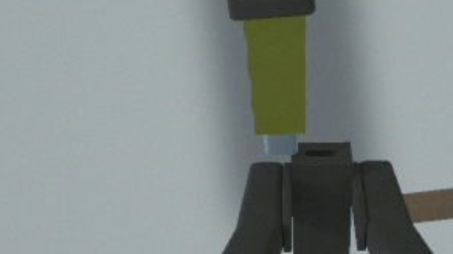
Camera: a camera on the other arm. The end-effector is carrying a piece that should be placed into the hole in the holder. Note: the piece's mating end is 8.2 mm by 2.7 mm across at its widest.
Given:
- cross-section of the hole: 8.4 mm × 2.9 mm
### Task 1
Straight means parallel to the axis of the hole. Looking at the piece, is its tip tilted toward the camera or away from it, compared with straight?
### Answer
away

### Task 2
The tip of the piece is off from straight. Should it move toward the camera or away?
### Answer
toward

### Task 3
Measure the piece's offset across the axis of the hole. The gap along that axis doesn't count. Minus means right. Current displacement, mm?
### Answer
10.1 mm

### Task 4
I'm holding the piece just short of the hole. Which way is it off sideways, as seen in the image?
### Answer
Left.
